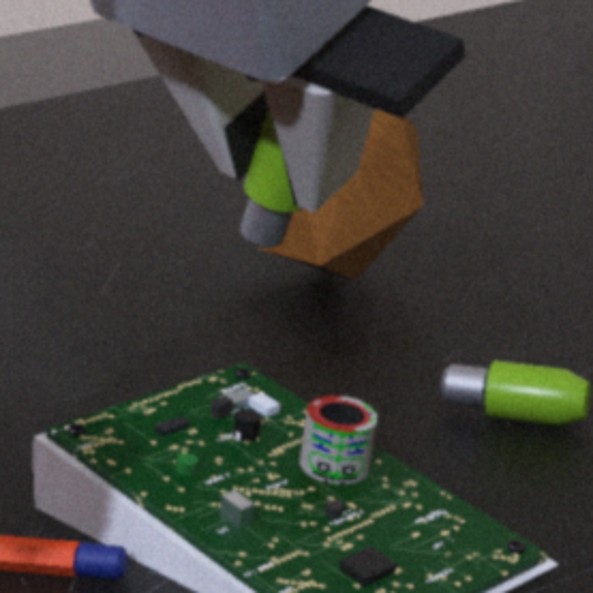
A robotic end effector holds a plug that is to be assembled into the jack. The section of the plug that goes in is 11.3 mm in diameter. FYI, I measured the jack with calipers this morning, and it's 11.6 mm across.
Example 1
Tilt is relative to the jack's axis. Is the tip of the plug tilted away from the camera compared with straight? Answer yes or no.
yes

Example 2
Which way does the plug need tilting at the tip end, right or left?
Right

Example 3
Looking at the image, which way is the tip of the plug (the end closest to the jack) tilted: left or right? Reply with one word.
left

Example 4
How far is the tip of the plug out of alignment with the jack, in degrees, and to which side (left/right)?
10 degrees, left

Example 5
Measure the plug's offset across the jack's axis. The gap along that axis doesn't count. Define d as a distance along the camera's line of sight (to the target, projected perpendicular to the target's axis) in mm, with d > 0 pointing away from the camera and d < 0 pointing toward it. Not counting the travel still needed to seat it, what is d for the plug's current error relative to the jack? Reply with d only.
17.2

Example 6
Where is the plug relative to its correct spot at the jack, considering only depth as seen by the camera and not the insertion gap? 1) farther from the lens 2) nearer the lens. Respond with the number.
1

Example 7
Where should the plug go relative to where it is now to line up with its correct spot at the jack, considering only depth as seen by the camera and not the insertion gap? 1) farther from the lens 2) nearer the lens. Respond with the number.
2

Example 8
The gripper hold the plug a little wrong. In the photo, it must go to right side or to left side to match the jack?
Right side
